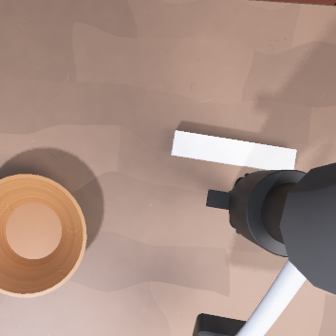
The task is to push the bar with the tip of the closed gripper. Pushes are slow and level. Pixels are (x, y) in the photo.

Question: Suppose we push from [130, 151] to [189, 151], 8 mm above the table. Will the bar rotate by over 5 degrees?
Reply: No

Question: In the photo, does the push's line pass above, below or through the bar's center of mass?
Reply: Through it

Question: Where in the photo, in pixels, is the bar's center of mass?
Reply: [232, 152]

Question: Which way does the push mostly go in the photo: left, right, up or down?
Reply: right
